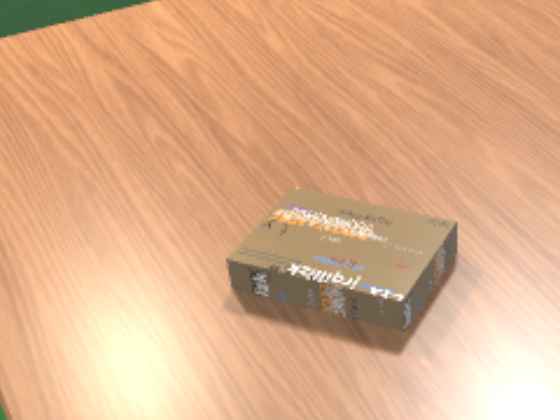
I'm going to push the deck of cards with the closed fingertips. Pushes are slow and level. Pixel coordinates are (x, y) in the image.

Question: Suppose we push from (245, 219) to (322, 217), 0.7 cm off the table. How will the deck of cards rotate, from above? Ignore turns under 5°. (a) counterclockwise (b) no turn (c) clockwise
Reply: c
